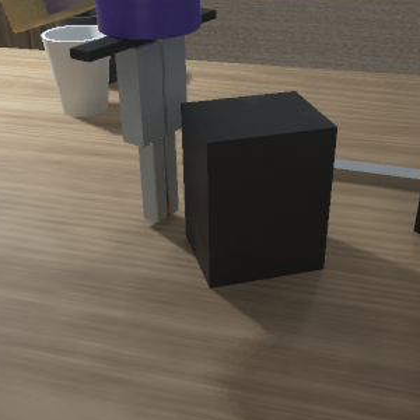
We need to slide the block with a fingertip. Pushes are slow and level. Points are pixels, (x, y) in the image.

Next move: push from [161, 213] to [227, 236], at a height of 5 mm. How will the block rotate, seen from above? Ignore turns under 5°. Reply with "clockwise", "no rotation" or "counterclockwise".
counterclockwise
